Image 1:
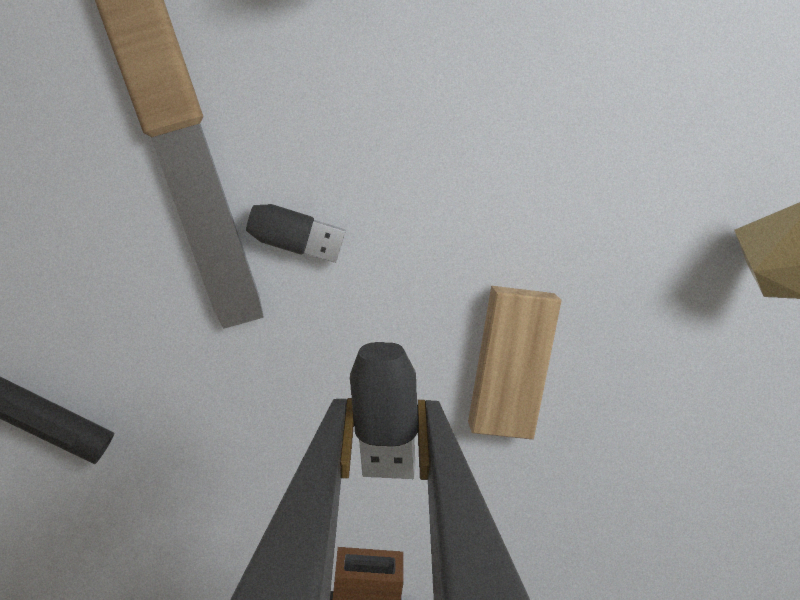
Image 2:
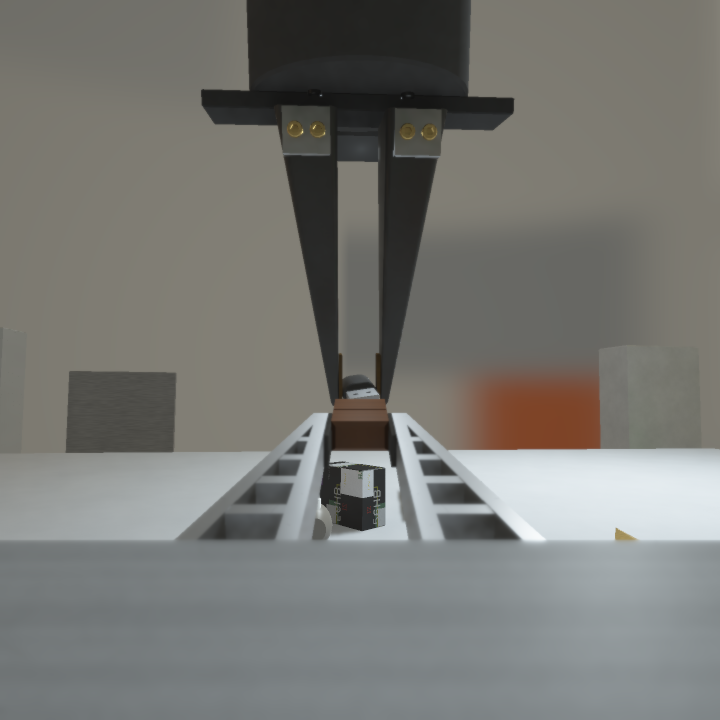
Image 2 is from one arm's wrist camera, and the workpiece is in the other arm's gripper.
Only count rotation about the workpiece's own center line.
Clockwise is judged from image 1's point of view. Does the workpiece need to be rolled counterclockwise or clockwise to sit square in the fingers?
Counterclockwise
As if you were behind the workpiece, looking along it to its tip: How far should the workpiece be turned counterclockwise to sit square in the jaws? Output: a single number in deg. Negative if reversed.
7
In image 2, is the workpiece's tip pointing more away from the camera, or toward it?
Toward
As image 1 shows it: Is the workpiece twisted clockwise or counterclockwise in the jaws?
Clockwise
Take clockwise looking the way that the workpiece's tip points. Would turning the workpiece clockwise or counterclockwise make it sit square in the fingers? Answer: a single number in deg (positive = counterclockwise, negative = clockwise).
7
